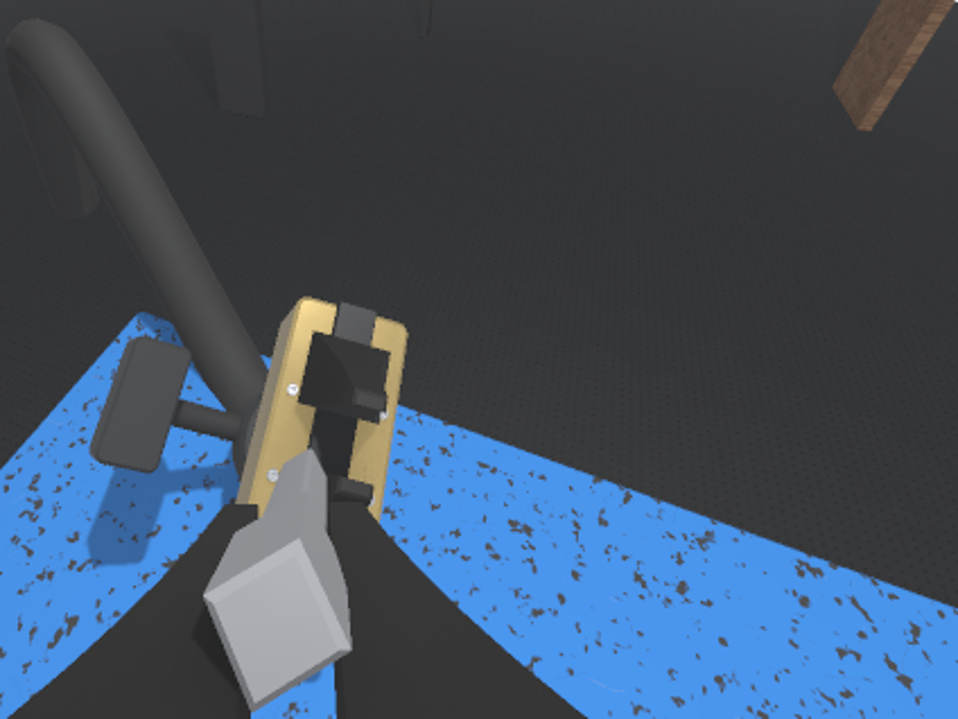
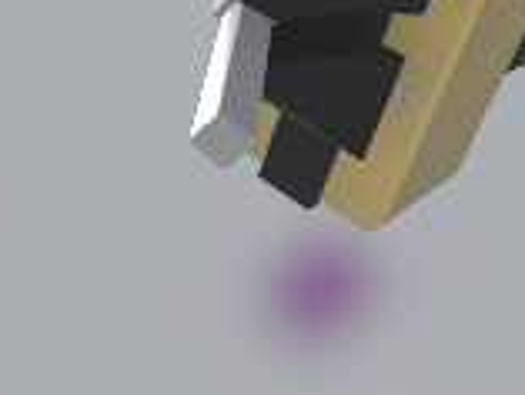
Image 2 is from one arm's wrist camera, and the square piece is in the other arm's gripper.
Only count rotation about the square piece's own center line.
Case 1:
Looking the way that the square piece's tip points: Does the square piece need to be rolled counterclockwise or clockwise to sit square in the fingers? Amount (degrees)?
Clockwise, 27.4°
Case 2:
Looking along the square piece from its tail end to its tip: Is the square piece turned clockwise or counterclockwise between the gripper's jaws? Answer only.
Counterclockwise
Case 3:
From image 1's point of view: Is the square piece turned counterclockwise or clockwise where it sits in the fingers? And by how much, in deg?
Counterclockwise, 27.4°
